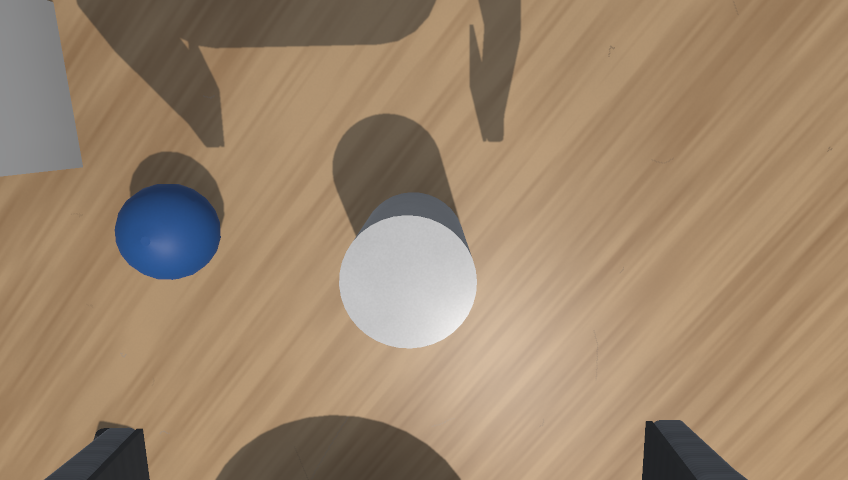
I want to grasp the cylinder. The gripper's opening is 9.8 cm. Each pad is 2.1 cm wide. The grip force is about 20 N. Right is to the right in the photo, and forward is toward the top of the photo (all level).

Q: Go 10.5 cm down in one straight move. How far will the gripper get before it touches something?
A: All the way
